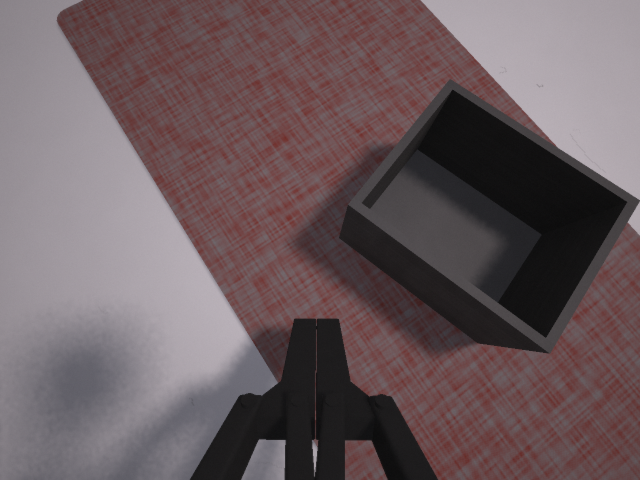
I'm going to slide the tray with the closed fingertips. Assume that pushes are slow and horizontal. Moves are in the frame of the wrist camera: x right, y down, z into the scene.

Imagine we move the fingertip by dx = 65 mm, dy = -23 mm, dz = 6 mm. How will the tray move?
It slides, and turns counterclockwise by about 15° (seen from above).

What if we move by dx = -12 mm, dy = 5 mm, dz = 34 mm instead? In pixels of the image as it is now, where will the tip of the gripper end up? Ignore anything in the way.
[295, 319]

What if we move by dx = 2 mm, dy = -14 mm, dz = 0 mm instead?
[320, 295]
